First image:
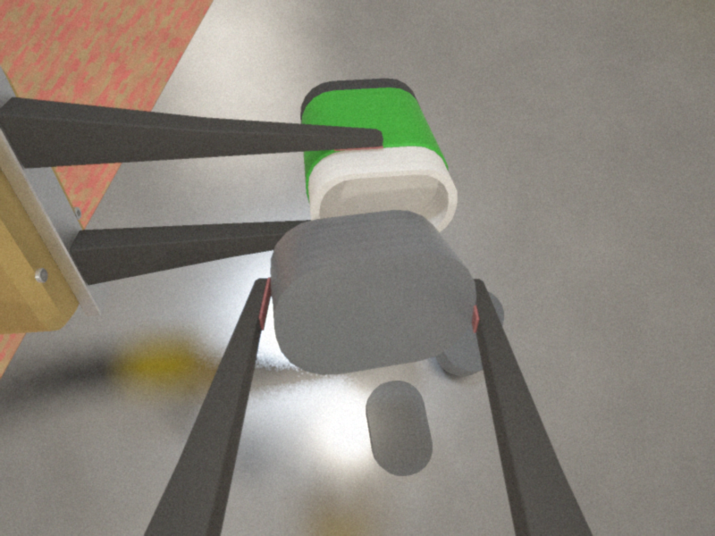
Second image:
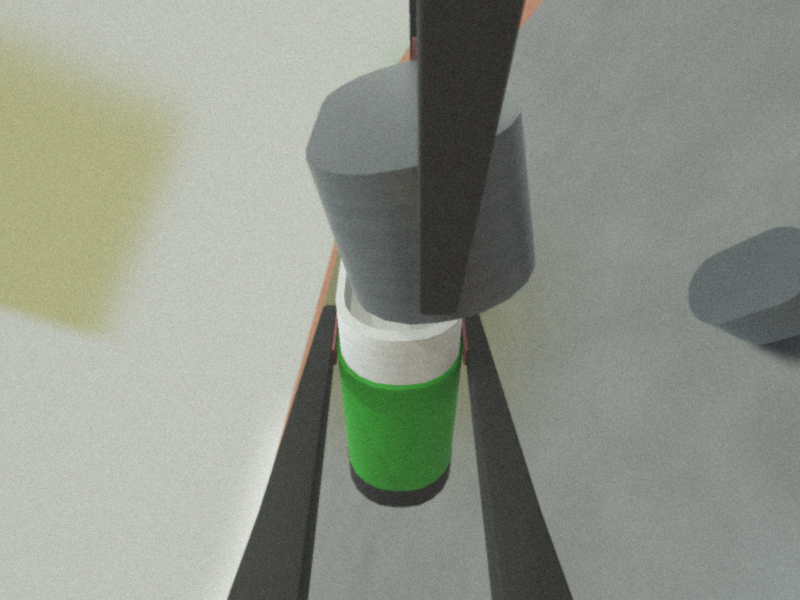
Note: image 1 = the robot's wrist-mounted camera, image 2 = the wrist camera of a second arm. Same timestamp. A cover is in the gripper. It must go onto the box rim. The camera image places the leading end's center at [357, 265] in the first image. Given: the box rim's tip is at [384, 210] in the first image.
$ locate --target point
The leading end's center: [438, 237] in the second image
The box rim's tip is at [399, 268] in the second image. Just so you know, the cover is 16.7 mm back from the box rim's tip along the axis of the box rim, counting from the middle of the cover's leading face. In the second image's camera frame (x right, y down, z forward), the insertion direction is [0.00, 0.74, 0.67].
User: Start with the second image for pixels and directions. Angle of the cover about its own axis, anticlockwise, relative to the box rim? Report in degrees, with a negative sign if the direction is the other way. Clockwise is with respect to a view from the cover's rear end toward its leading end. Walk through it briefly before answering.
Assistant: Across its leading end, its midline runs from [357, 253] to [523, 220]
Matched to the box rim, that would run from [357, 253] to [524, 221]
So it's rolled about 0°
Answer: 0
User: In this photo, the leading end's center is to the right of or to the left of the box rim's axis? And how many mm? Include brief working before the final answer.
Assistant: Leading end at [438, 237], box rim at [399, 268]
Gap along the axis ≈ 16.7 mm
Pushed straight on, it lands at [435, 298]
Its miss has a component of 36.2 px to the right
Scale that way ≈ 4.29 px/mm
Offset = 36.2 / 4.29 = 8.4 mm
Answer: right, 8.4 mm
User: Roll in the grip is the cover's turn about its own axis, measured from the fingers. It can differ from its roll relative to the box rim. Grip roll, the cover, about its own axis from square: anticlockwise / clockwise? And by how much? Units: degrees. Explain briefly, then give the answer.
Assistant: Across its leading end, its midline runs from [357, 253] to [523, 220]
Square in the fingers, that would run from [357, 251] to [524, 222]
So it's rolled about 2° anticlockwise
Answer: anticlockwise, 2 deg
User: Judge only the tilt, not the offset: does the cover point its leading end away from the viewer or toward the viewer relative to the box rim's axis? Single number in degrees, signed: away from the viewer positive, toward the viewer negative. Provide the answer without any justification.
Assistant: -4
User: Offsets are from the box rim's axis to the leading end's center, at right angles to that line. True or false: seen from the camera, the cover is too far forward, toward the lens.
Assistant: True
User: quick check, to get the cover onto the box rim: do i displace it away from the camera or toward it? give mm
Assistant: away from the camera, 10.4 mm
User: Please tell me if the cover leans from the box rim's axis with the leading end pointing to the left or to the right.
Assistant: right
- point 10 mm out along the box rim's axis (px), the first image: [389, 229]
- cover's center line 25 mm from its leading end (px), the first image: [375, 310]
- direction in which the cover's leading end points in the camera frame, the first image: [-0.18, -0.49, 0.85]
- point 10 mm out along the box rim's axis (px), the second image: [399, 234]
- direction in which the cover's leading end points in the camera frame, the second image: [0.23, 0.77, 0.60]
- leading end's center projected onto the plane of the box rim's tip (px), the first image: [352, 231]
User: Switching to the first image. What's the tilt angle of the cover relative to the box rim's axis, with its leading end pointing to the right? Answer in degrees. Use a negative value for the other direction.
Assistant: -6
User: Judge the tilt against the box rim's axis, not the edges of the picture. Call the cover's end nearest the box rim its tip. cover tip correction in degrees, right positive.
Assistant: 6
